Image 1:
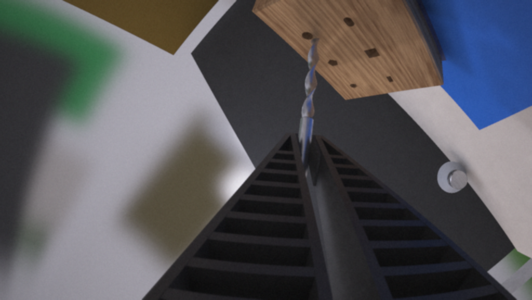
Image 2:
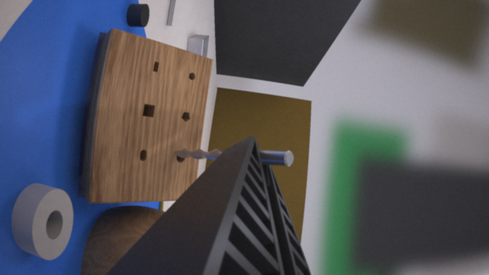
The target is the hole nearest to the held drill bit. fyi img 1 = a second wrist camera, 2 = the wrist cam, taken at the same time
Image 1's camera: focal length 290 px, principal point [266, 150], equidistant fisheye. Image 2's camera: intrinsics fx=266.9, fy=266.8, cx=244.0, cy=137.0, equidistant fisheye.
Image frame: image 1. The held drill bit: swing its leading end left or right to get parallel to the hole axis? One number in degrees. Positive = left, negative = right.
-5
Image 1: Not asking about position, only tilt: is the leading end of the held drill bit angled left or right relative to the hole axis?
Left
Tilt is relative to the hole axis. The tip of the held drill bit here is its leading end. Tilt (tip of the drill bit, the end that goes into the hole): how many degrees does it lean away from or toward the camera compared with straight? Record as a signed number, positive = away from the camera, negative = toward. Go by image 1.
-4°
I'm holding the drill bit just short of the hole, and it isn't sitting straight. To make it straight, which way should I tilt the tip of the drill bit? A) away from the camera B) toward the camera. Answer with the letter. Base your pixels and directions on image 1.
A
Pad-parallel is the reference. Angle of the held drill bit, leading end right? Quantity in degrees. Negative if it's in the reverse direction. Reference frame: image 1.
+4
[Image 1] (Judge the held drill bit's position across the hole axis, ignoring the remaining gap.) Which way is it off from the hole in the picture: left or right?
Right
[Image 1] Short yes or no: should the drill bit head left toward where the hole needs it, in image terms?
Yes
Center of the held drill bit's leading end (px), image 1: [315, 40]
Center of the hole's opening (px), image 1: [307, 35]
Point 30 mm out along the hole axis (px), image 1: [297, 81]
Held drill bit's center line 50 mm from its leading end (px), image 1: [306, 127]
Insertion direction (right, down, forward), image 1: [0.24, -0.93, 0.30]
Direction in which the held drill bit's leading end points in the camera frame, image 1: [0.15, -0.96, 0.24]
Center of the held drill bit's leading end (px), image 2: [178, 152]
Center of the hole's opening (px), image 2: [180, 157]
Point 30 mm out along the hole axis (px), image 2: [209, 166]
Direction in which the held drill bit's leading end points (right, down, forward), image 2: [-0.70, 0.01, 0.71]
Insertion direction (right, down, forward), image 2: [-0.70, -0.09, 0.70]
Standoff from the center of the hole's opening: 1.5 mm
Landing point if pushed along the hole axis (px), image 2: [177, 152]
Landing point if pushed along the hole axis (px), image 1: [315, 37]
